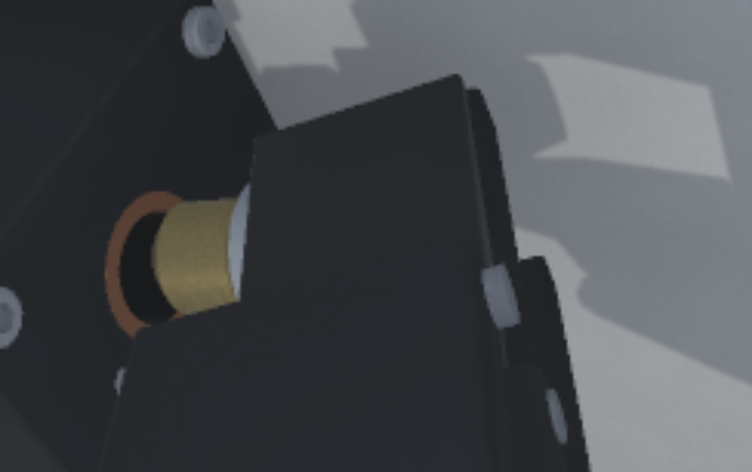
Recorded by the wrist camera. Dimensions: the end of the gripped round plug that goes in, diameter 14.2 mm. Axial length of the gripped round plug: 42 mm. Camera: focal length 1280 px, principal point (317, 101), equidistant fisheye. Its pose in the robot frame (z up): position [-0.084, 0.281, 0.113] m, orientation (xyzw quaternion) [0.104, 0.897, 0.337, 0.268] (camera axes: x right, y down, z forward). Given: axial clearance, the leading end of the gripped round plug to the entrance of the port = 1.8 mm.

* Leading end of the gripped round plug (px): (174, 258)
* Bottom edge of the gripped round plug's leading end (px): (175, 297)
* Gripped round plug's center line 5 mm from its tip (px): (208, 257)
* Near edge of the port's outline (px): (119, 264)
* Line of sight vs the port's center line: 50 degrees
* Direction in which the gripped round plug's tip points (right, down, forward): [-0.88, 0.10, 0.46]
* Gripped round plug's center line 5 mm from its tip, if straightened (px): (205, 261)
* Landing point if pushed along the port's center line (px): (164, 257)
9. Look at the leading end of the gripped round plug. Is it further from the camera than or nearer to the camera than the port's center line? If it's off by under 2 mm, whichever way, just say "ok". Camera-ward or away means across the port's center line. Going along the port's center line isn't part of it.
ok
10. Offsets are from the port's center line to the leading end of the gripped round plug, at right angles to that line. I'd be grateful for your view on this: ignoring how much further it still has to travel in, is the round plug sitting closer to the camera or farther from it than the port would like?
farther
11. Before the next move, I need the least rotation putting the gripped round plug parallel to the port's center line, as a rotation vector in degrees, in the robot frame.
[0, 8, 0]
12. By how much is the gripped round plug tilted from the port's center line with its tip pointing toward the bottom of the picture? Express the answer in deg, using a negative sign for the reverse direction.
6
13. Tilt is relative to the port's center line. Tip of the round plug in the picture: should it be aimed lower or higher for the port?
higher
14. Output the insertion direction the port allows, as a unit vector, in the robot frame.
[1.00, 0.00, 0.00]
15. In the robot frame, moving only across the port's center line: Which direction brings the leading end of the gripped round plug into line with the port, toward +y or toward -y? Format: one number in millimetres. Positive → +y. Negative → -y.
0.0
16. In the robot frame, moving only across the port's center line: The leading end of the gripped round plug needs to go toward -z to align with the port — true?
No
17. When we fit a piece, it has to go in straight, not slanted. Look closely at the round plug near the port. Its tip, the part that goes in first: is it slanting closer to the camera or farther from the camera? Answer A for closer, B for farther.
A
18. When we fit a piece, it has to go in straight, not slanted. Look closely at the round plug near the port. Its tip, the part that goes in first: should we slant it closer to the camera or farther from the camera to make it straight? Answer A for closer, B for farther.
B
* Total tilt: 8 degrees
